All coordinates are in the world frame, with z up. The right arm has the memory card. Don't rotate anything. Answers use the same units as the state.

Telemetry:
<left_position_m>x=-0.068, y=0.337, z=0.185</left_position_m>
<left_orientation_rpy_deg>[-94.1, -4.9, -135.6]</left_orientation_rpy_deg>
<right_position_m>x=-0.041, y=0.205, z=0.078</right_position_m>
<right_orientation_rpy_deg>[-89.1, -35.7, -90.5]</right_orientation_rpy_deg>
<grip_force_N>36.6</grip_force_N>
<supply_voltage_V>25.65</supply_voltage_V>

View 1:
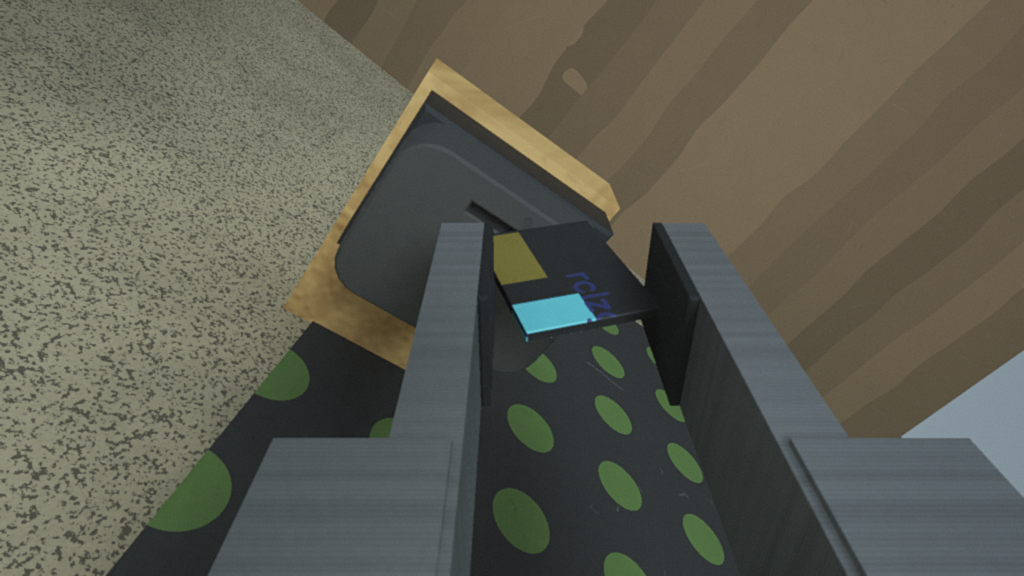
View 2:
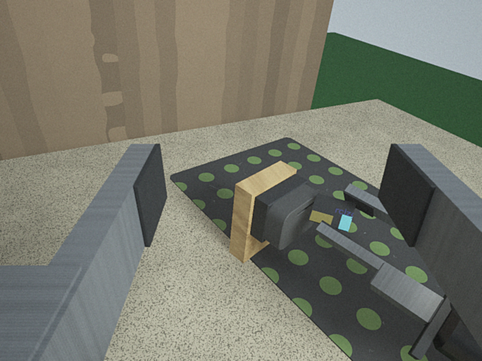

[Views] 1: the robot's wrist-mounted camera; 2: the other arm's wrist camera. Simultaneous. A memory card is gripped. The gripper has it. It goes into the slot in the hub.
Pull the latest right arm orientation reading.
[-89.1, -35.7, -90.5]
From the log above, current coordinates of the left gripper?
x=-0.068, y=0.337, z=0.185
